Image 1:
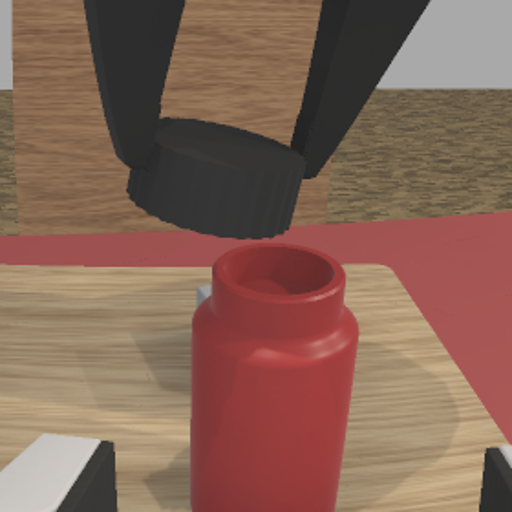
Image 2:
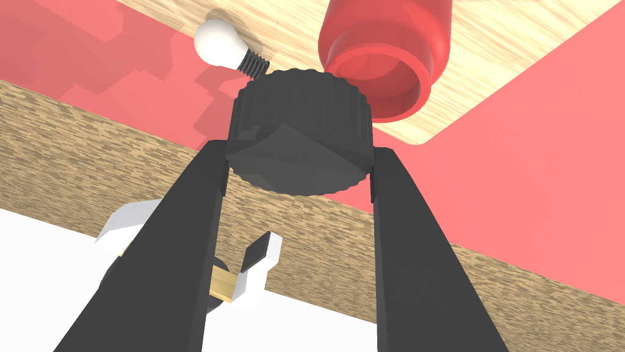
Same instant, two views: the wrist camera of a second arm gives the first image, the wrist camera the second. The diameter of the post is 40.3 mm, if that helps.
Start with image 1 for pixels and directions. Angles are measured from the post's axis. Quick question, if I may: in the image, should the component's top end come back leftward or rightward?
It should come back 10° leftward.
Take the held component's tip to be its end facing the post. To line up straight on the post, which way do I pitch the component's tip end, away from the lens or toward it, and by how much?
Away from the lens, 3°
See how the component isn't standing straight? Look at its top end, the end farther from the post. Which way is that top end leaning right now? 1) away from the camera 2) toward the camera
1
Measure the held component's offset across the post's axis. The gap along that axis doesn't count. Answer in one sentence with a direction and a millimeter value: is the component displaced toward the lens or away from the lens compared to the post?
It is displaced 8.5 mm toward the lens.
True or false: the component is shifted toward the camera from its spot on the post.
True
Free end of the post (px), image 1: (279, 269)
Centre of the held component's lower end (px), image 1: (208, 205)
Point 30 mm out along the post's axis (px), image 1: (285, 174)
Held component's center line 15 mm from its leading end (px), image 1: (220, 154)
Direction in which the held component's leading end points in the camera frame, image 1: [-0.23, 0.96, 0.18]
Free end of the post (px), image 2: (374, 89)
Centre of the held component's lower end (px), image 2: (302, 117)
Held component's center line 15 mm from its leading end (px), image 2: (300, 155)
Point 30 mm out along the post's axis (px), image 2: (363, 153)
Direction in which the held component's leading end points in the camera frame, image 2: [0.03, -0.88, 0.48]
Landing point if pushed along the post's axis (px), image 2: (316, 71)
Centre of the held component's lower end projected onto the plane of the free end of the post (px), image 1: (206, 278)
